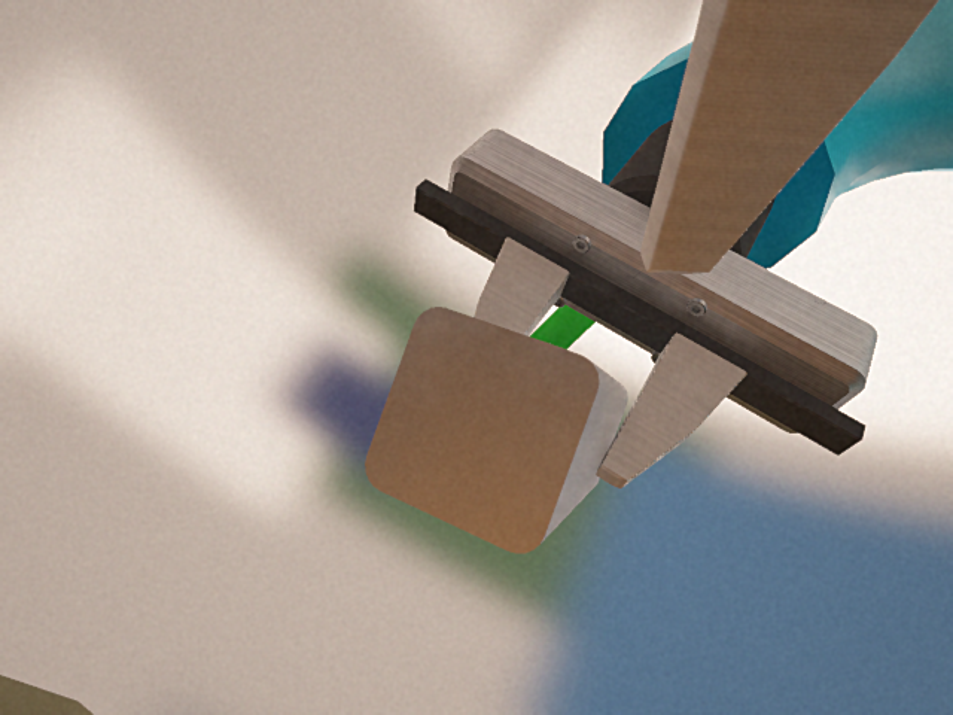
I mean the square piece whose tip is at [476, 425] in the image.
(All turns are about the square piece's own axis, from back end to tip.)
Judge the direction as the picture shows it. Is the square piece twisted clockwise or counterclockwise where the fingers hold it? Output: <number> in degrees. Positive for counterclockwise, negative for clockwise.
11
